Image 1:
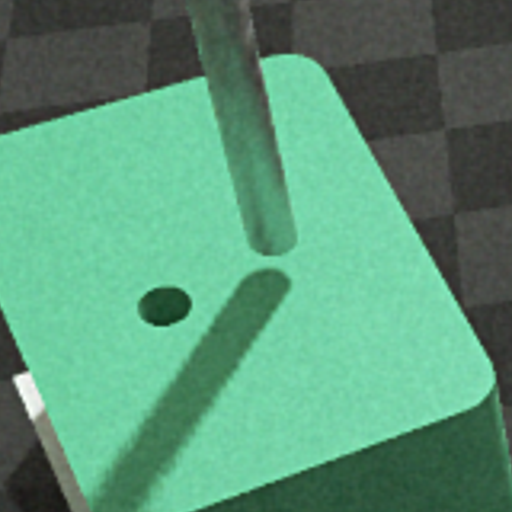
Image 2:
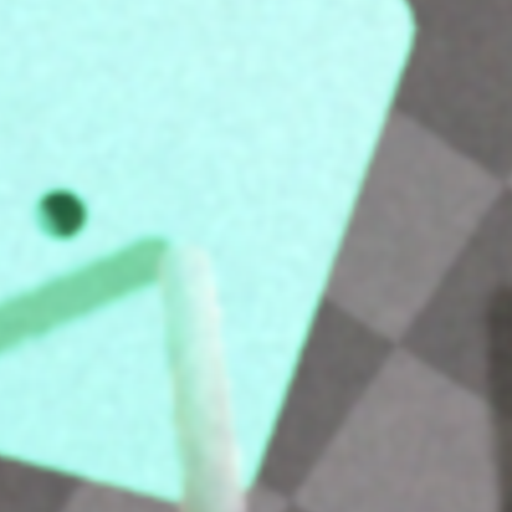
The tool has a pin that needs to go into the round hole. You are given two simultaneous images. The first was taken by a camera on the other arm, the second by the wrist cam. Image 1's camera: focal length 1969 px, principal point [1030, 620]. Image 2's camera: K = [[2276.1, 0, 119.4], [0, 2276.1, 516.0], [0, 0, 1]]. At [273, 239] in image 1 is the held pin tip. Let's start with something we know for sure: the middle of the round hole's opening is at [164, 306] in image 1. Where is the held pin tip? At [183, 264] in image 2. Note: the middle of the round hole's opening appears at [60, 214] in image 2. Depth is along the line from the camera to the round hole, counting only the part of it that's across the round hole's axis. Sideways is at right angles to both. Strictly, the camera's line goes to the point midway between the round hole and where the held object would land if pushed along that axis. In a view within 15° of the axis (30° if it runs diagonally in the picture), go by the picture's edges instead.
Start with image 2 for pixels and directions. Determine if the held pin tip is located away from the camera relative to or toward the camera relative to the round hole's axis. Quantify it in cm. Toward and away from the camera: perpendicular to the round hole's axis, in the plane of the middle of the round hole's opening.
0.4 cm away

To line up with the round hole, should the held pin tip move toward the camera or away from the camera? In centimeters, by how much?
0.4 cm toward

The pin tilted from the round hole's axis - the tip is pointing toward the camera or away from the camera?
Toward

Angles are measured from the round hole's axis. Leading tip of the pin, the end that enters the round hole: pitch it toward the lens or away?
Away
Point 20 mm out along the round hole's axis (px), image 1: [96, 133]
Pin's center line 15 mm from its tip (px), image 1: [244, 119]
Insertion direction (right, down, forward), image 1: [-0.12, 0.52, 0.85]
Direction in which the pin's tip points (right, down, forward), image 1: [-0.19, 0.45, 0.87]
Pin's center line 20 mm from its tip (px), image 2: [197, 381]
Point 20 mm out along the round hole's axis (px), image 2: [61, 300]
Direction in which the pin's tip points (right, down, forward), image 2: [-0.03, -0.51, 0.86]
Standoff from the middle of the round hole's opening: 0.4 cm
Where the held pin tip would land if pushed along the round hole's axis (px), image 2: [181, 250]
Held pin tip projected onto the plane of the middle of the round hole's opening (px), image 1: [281, 267]
